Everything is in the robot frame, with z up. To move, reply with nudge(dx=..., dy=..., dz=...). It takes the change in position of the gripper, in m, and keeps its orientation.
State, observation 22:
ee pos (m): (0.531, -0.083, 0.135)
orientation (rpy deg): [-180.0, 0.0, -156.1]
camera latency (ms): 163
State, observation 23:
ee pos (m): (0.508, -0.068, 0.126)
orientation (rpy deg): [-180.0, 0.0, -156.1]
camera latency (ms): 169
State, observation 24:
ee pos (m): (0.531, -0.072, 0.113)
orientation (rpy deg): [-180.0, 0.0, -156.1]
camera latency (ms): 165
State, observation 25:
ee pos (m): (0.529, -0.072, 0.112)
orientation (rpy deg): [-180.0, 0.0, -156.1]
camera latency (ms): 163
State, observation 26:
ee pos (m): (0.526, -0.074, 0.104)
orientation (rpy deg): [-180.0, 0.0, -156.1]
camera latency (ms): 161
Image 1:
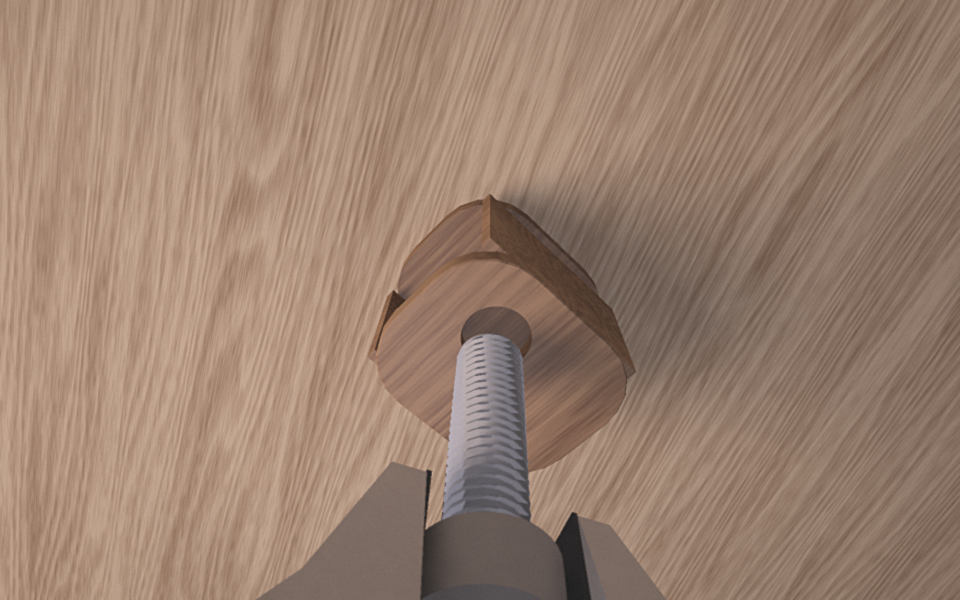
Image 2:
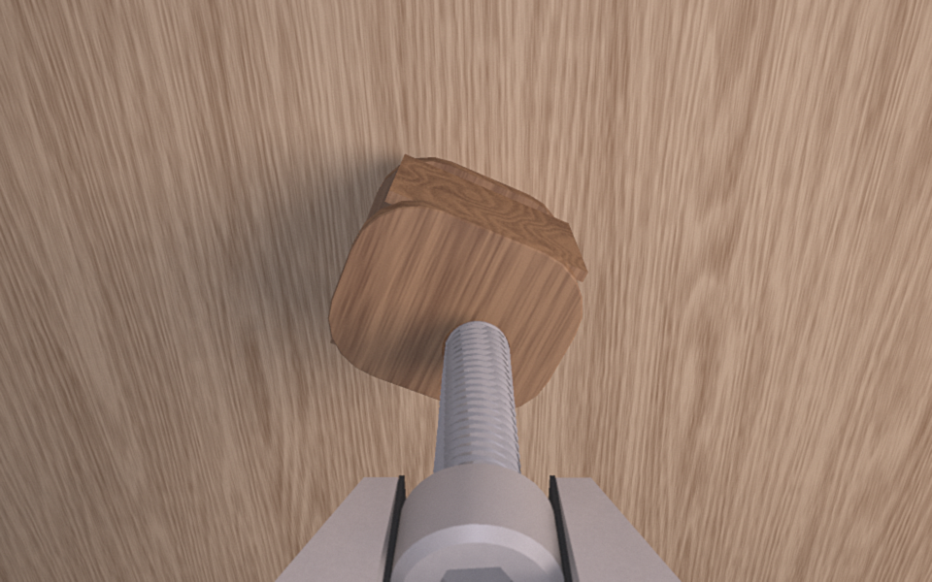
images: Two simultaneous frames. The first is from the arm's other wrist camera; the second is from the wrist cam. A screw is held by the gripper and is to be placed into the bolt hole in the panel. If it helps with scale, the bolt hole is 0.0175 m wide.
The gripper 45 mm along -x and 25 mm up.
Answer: nudge(dx=-0.045, dy=0.000, dz=0.025)

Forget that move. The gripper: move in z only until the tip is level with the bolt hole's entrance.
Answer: nudge(dx=0.000, dy=0.000, dz=-0.005)
